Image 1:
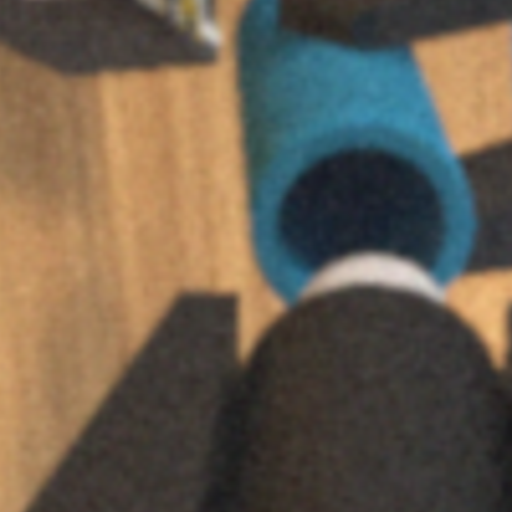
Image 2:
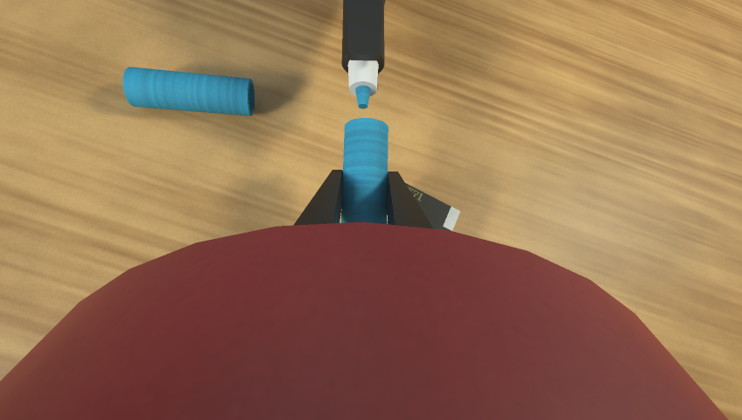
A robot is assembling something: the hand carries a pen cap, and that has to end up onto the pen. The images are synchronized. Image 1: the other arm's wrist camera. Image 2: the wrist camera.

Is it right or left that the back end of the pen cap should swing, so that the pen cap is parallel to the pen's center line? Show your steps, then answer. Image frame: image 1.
Leading end at (361, 228)
50 mm back along its center line: (320, 46)
If it were straight, that would be at (369, 36)
The difference has a component of 49.1 px left
At about 10.42 px/mm, that's 49.1 / 10.42 = 4.7 mm
Its back end leans asin(4.7 / 50) = 5° that way, so its leading end points right
Answer: right

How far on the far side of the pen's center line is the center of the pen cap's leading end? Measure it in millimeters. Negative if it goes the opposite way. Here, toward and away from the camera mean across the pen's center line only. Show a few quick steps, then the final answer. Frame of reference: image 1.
Image 1: leading end at (361, 228), pen at (373, 289)
Image 2: leading end at (366, 126), pen at (362, 106)
Let g be the gap along the axis, d the offset away from image 1's camera, and s the offset to the right in image 1
s ≈ -1.0 mm
In image 1 it looks 4.4 mm out along the axis: 0.39 g - 0.92 d - 0.01 s = 4.4
In image 2 it looks 7.4 mm out along the axis: 0.86 g + 0.01 d - 0.51 s = 7.4
Solving: g = 8.0 mm, d = -1.4 mm
Answer: -1.4
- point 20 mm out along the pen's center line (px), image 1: (376, 189)
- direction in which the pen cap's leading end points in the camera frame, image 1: [0.09, 0.45, -0.89]
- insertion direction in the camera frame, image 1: [-0.01, 0.47, -0.88]
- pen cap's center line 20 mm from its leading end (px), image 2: (365, 177)
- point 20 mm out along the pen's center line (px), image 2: (362, 155)
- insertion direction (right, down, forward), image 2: [0.00, -0.97, 0.24]
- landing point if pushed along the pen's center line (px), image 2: (366, 107)
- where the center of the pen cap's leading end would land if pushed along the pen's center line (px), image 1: (359, 270)

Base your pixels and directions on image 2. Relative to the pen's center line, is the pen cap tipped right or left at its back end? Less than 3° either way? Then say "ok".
ok
